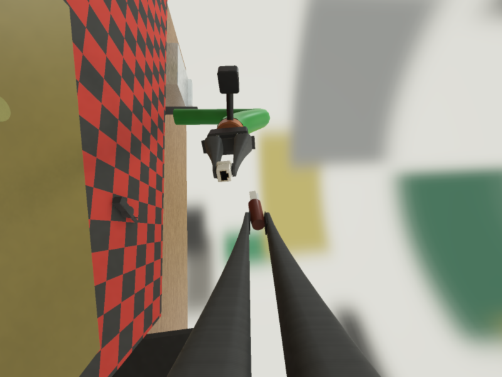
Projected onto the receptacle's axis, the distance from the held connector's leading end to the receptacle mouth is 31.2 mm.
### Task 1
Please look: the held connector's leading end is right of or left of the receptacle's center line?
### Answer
right
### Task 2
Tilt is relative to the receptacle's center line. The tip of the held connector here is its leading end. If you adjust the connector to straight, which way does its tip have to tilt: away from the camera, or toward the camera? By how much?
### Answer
Away from the camera, 4.6 degrees
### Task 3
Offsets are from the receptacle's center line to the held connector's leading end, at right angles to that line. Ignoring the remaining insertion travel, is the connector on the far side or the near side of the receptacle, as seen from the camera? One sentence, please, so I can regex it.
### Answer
It is on the far side.
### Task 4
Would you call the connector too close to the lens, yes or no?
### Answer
No
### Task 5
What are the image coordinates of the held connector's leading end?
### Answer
[252, 195]
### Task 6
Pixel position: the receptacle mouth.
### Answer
[223, 175]
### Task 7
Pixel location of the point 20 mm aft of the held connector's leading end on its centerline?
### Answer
[255, 207]
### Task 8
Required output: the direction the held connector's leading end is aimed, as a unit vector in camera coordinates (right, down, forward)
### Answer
[-0.10, -0.55, 0.83]
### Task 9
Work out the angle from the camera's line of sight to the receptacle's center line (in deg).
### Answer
25.5
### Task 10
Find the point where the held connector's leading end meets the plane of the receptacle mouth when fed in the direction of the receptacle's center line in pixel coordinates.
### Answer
[251, 181]
